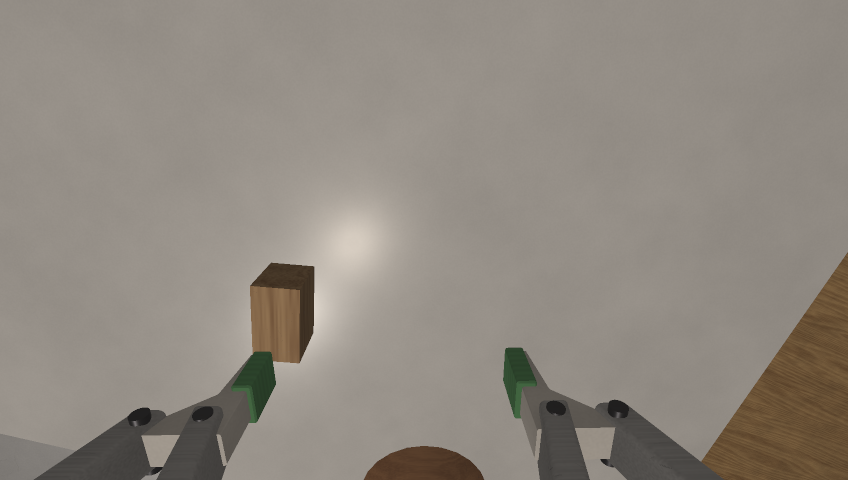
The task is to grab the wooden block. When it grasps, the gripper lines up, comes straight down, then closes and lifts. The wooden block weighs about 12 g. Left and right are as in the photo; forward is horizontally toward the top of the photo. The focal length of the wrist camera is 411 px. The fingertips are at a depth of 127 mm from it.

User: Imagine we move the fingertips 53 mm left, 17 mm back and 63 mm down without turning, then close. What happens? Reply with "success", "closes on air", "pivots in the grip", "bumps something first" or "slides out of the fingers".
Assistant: success
